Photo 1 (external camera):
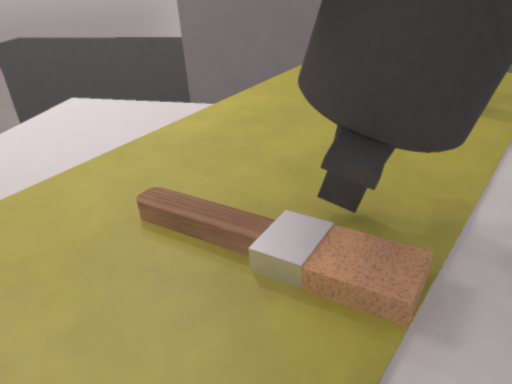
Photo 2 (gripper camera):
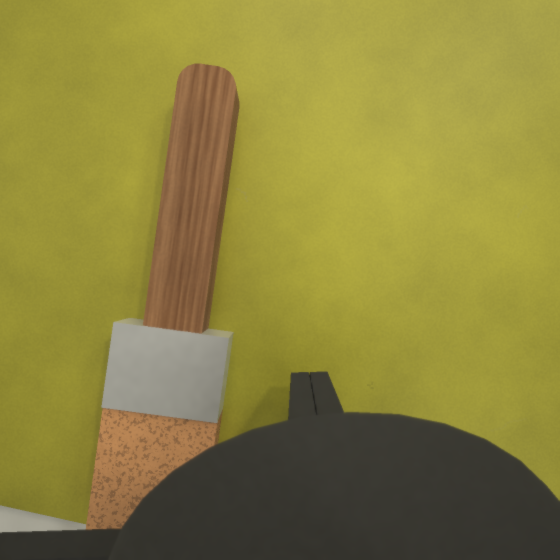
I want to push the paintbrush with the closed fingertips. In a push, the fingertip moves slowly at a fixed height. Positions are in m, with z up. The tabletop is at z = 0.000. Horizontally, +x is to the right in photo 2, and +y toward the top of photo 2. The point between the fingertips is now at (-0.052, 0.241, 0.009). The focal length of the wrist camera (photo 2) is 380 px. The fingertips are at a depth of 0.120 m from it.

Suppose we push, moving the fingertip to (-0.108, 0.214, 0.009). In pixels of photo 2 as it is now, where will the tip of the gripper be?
(128, 488)

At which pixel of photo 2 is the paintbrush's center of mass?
(175, 339)

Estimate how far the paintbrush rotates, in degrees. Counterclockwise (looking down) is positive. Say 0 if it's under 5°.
-21

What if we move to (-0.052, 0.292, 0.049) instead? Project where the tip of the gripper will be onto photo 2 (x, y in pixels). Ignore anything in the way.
(327, 219)
